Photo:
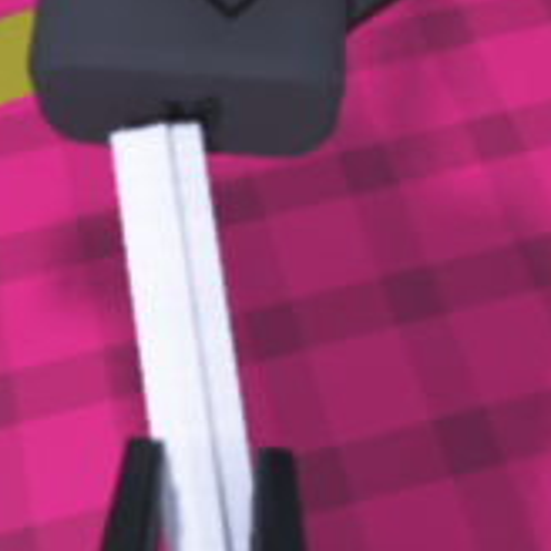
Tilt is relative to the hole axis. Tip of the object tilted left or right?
Left

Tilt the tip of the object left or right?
Right

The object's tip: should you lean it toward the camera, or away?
away

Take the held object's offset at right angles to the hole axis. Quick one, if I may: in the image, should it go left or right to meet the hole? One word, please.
right
